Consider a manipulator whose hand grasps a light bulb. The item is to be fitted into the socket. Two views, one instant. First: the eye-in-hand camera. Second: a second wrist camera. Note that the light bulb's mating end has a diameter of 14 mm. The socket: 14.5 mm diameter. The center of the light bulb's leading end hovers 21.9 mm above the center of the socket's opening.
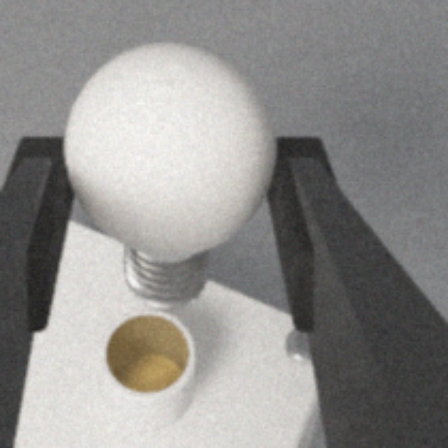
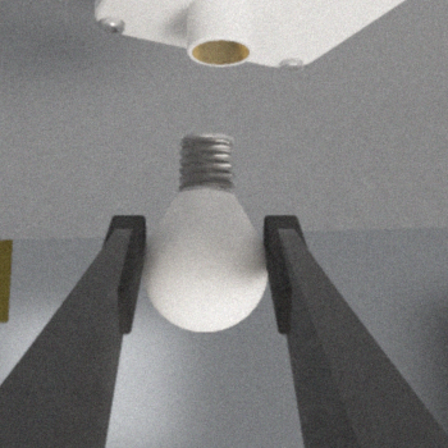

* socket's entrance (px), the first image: [147, 352]
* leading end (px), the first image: [166, 273]
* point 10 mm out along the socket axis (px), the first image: [147, 323]
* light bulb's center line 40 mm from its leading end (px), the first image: [171, 108]
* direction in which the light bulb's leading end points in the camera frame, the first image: [-0.02, 0.75, 0.66]
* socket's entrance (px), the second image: [220, 53]
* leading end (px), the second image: [207, 139]
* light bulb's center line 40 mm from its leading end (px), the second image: [204, 303]
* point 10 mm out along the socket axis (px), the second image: [220, 91]
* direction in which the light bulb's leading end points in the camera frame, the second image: [0.02, -0.99, 0.15]
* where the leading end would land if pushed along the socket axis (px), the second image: [207, 56]
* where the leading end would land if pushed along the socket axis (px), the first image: [166, 341]
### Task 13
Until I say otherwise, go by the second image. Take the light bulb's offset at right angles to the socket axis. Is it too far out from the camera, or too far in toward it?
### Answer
Too far out from the camera, 2.1 mm.
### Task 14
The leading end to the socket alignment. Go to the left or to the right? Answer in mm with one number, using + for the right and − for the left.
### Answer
3.2
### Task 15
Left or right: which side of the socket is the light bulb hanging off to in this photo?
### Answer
left
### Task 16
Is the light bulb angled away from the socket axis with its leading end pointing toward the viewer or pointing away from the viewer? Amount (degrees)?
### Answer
toward, 2°
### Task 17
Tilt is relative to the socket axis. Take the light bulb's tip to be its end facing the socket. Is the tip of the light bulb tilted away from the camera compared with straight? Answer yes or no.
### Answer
no
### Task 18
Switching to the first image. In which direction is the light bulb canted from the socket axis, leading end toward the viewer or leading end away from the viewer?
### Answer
toward
